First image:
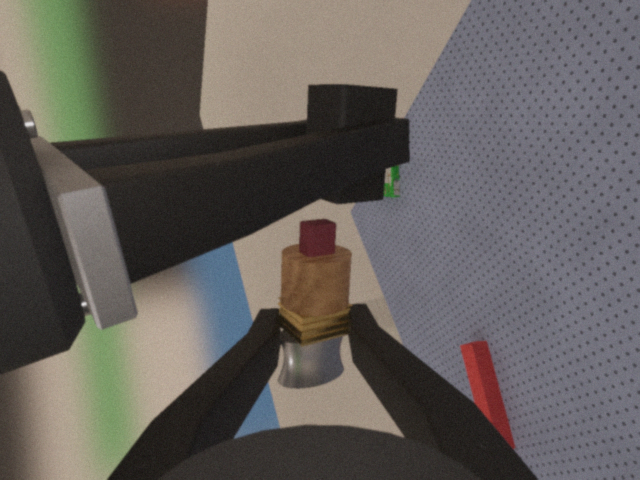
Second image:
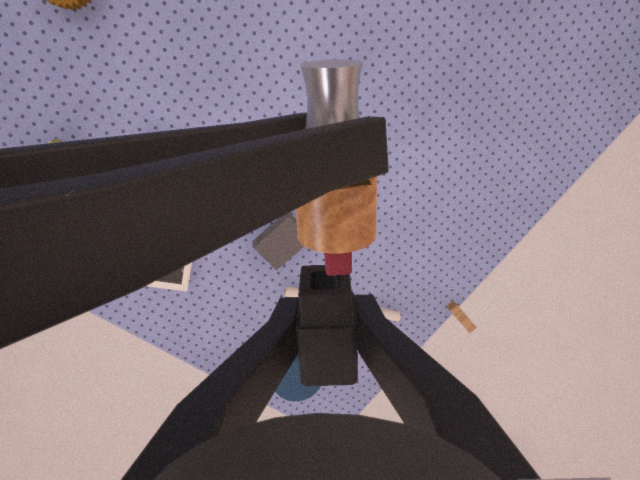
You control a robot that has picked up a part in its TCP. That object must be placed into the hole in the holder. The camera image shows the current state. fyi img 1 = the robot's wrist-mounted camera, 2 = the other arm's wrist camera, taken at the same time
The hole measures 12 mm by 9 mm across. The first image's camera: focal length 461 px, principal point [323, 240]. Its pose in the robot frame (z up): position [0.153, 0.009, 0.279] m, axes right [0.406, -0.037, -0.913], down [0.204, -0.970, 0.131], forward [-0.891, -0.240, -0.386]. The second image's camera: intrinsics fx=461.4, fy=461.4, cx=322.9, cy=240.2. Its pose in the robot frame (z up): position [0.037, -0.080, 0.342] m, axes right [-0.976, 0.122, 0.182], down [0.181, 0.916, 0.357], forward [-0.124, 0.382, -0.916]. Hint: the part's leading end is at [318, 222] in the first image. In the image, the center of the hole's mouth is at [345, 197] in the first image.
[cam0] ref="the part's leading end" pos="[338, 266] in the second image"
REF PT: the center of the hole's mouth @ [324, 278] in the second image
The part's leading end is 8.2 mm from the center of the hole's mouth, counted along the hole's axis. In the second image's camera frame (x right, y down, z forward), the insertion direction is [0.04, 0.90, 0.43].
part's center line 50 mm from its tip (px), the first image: [312, 359]
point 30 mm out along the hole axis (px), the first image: [340, 285]
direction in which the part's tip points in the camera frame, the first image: [0.04, -0.96, -0.28]
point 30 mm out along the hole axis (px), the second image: [320, 188]
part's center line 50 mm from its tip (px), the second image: [332, 89]
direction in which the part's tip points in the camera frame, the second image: [0.04, 0.90, 0.42]
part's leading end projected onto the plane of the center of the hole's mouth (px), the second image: [338, 290]
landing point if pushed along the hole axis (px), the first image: [319, 197]
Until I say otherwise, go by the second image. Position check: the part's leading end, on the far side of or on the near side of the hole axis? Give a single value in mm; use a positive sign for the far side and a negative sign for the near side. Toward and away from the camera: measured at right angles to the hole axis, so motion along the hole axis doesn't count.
-8
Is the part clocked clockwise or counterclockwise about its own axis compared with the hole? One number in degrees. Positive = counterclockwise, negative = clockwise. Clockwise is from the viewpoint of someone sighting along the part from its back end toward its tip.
3
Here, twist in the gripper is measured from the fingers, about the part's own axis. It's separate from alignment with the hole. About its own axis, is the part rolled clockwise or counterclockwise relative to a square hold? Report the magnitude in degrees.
clockwise, 30 degrees
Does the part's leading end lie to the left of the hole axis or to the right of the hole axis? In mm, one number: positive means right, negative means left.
4
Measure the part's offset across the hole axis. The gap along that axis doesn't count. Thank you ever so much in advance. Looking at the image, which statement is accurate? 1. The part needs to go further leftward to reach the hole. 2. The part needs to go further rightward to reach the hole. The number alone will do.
1
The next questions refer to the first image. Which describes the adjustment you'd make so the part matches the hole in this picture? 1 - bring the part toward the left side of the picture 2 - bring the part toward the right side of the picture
2
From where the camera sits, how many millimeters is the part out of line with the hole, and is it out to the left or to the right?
9 mm, to the left
